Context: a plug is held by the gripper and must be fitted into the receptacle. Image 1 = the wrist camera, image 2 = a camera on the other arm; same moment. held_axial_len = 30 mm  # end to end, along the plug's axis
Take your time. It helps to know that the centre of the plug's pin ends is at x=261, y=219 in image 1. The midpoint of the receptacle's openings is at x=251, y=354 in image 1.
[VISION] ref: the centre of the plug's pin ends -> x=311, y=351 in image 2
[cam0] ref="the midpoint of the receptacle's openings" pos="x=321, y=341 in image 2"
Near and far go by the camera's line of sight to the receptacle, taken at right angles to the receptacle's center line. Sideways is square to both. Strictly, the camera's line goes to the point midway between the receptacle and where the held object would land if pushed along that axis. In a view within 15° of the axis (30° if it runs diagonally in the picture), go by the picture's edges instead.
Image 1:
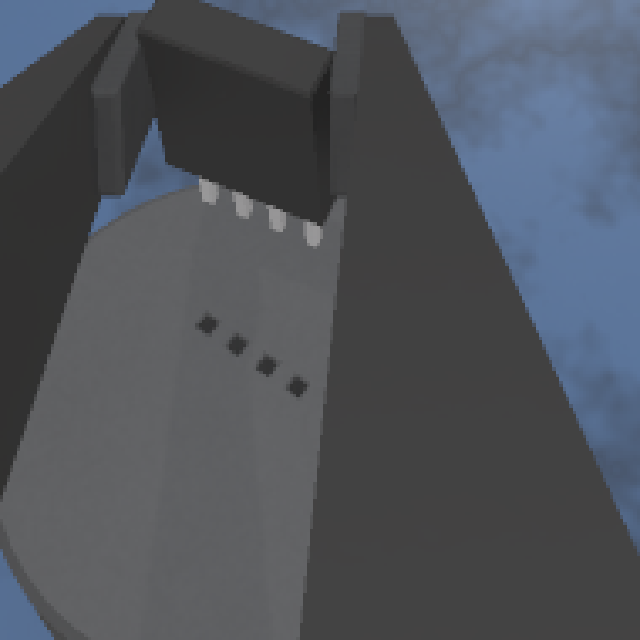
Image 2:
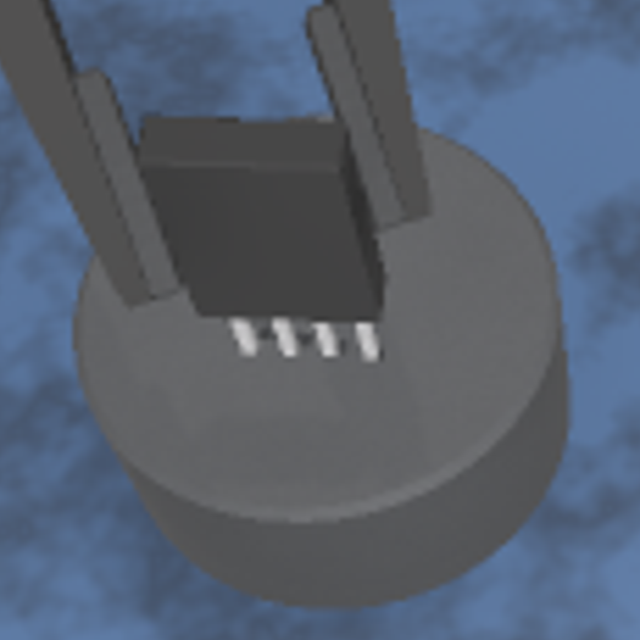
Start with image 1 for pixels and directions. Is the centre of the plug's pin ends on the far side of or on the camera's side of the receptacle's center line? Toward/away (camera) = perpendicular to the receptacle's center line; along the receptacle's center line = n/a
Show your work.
Image 1: bottom at x=261, y=219, receptacle at x=251, y=354
Image 2: bottom at x=311, y=351, receptacle at x=321, y=341
Let g be the gap along the axis, d the offset away from image 1's camera, and s the offset to the right in image 1
s ≈ 2.9 mm
In image 1 it looks 11.2 mm out along the axis: 0.38 g + 0.92 d - 0.02 s = 11.2
In image 2 it looks -0.6 mm out along the axis: 0.54 g - 0.81 d - 0.2 s = -0.6
Solving: g = 11.3 mm, d = 7.6 mm
Answer: Far side
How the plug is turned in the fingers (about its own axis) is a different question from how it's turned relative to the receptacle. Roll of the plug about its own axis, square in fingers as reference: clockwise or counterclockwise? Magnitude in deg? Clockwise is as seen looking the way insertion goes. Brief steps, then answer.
Across its bottom, its midline runs from x=205, y=195 to x=319, y=242
Square in the fingers, that would run from x=198, y=219 to x=325, y=219
So it's rolled about 23° clockwise
Answer: Clockwise, 23°
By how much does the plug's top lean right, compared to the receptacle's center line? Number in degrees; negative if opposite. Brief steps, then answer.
Bottom at x=261, y=219
20 mm back along its center line: x=245, y=105
If it were straight, that would be at x=245, y=105
The difference has a component of 0.0 px left
At about 12.41 px/mm, that's 0.0 / 12.41 = 0.0 mm
Its top leans asin(0.0 / 20) = 0° that way
Answer: 0
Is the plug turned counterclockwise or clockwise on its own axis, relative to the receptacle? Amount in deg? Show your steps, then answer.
Across its bottom, its midline runs from x=205, y=195 to x=319, y=242
Matched to the receptacle, that would run from x=212, y=186 to x=313, y=252
So it's rolled about 11° counterclockwise
Answer: Counterclockwise, 11°
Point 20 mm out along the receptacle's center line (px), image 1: x=234, y=260
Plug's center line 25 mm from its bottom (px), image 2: x=253, y=180
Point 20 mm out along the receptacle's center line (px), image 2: x=281, y=219
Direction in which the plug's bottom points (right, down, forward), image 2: [-0.04, 0.46, 0.89]
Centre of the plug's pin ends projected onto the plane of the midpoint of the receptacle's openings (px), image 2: x=332, y=414
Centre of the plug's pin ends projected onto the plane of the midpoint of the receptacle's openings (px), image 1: x=269, y=273
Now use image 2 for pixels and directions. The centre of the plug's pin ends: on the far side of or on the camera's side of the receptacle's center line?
Camera's side
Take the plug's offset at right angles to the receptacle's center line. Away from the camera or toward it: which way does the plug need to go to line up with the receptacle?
away
